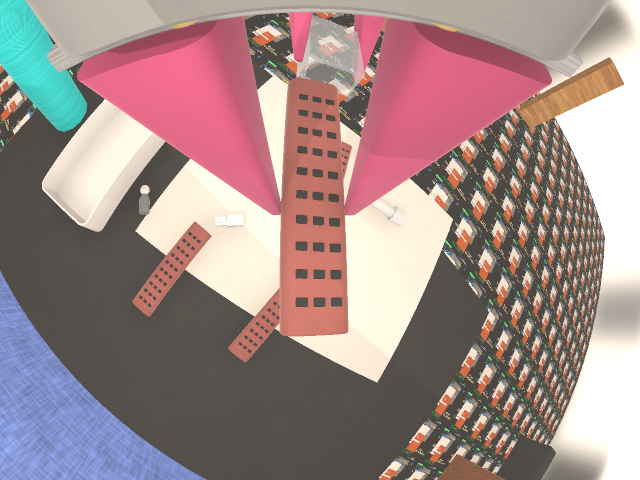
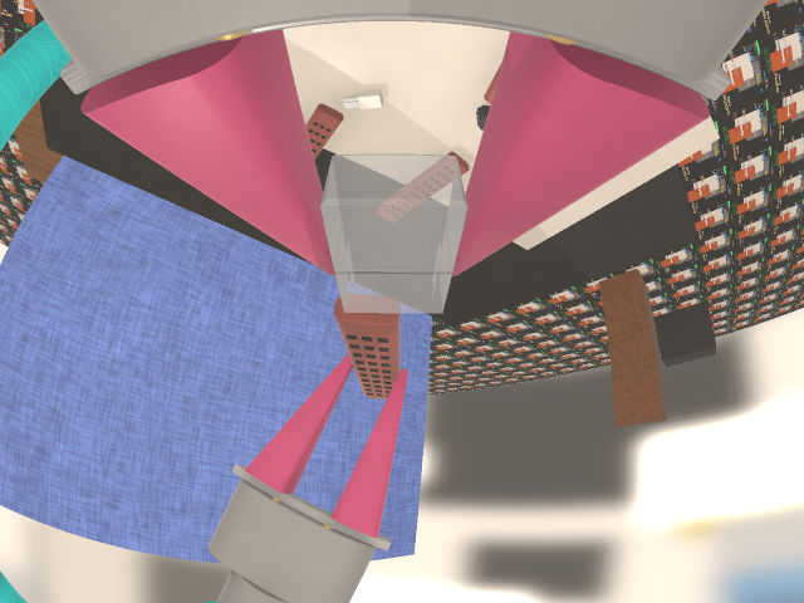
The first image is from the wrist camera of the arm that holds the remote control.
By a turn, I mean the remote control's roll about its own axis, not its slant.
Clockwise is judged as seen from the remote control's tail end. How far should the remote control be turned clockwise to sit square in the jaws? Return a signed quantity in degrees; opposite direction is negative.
-17

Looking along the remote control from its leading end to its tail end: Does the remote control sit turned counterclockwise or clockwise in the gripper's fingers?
Counterclockwise

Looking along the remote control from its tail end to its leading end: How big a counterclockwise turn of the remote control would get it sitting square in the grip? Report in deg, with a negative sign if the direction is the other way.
+17

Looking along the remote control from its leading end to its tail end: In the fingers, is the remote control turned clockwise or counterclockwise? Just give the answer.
Counterclockwise
